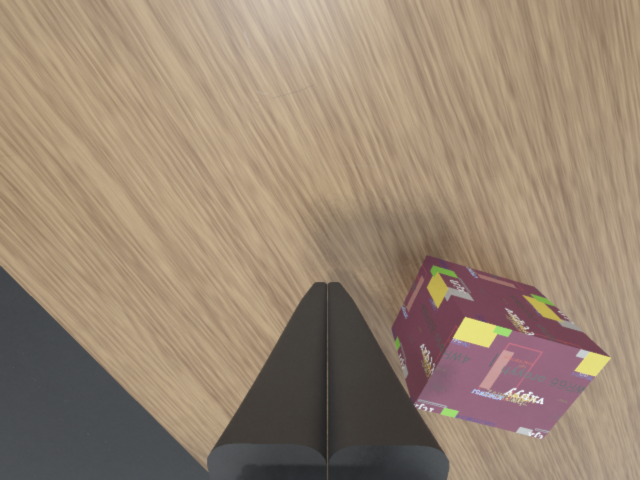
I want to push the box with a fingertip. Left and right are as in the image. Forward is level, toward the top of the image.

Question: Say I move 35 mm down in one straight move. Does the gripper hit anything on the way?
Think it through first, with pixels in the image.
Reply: Path of the gripper's tip: (327, 296) to (327, 262)
Height above the table: 55 mm to 20 mm
Nothing is in the way.
Answer: No.

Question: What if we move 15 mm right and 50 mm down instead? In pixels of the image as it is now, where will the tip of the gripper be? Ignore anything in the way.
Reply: (350, 251)
